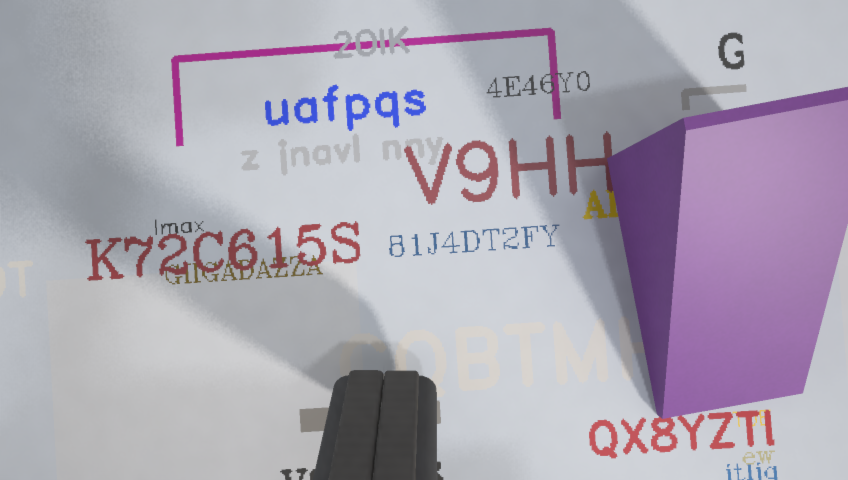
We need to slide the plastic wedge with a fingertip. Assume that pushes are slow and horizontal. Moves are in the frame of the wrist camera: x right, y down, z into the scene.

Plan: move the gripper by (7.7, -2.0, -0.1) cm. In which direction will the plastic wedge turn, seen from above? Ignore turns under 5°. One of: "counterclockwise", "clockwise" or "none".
counterclockwise

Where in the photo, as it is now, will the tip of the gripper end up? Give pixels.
(769, 300)
